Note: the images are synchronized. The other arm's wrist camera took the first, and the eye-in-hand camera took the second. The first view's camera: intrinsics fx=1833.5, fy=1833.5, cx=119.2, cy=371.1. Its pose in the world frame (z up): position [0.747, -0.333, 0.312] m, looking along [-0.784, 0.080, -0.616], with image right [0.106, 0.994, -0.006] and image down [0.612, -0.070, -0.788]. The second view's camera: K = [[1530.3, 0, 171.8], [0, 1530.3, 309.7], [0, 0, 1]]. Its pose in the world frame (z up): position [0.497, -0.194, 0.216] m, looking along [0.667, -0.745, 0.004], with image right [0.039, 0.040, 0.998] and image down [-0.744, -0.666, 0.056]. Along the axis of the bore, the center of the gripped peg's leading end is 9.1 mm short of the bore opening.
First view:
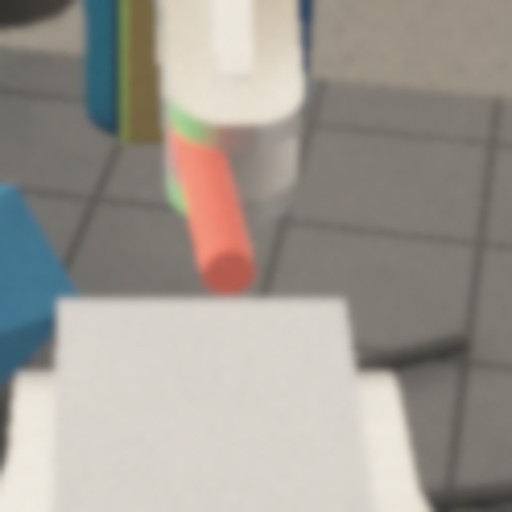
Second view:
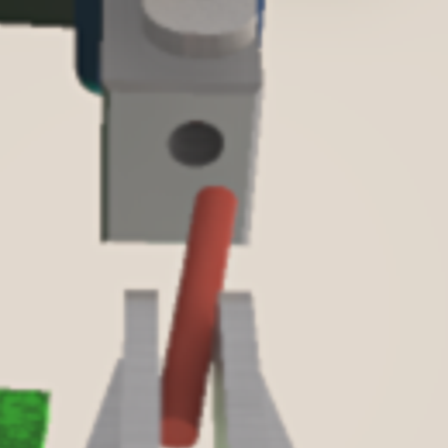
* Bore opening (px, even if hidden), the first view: [244, 358]
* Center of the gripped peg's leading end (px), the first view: [229, 273]
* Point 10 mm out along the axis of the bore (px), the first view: [239, 285]
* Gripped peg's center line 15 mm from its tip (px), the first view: [210, 196]
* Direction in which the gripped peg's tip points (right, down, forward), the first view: [0.07, 0.53, -0.84]
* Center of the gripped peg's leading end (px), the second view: [216, 201]
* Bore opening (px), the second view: [195, 144]
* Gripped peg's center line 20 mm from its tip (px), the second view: [192, 333]
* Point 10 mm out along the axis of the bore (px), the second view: [198, 198]
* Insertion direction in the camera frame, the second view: [-0.01, -0.67, 0.74]
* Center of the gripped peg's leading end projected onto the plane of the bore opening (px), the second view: [213, 151]
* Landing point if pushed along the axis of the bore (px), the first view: [234, 340]
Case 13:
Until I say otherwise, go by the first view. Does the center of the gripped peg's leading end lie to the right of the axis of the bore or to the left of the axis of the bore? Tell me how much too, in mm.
0.8 mm left
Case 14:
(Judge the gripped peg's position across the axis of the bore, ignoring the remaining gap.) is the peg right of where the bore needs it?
no
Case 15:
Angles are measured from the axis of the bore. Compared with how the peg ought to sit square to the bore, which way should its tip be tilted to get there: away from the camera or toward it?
Away from the camera
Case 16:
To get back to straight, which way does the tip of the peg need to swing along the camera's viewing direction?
Away from the camera
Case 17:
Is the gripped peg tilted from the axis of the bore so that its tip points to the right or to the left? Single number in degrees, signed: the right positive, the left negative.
+4.6
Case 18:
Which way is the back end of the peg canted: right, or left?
It's canted left.
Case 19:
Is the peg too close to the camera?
Yes.
